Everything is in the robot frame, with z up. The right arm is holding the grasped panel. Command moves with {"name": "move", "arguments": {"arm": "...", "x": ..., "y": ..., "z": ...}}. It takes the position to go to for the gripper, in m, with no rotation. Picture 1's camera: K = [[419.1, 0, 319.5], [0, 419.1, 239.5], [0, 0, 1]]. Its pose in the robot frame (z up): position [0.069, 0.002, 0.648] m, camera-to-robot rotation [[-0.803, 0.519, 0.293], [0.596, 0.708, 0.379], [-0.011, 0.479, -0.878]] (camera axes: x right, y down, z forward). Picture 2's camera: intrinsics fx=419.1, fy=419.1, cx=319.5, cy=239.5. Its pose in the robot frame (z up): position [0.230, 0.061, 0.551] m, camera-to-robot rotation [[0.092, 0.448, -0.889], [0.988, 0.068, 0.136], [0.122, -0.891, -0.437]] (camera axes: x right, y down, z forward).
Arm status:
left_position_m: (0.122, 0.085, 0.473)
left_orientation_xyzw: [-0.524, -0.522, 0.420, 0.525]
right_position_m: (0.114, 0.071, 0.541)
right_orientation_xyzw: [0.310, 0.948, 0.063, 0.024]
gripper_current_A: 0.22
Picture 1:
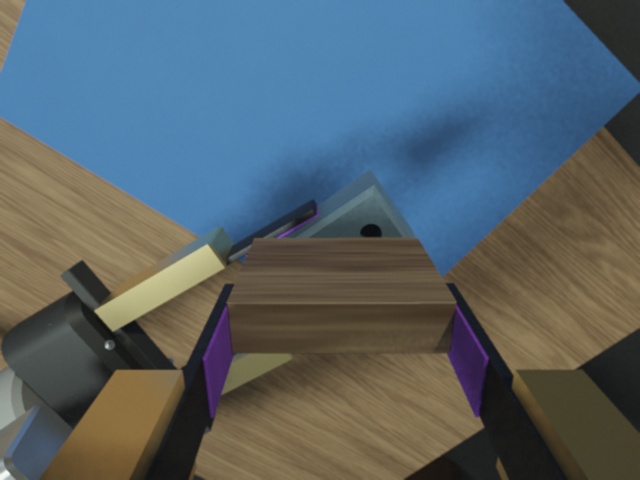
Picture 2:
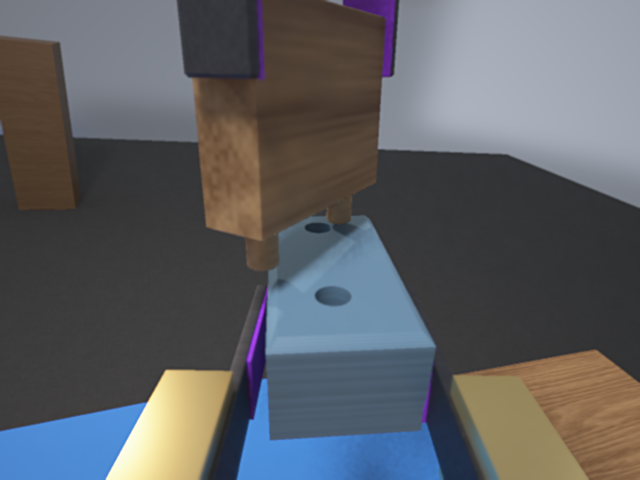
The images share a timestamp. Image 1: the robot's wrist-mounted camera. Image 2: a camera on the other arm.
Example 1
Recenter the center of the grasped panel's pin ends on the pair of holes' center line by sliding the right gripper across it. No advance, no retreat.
{"name": "move", "arguments": {"arm": "right", "x": 0.120, "y": 0.076, "z": 0.542}}
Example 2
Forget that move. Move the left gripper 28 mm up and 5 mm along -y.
{"name": "move", "arguments": {"arm": "left", "x": 0.122, "y": 0.080, "z": 0.501}}
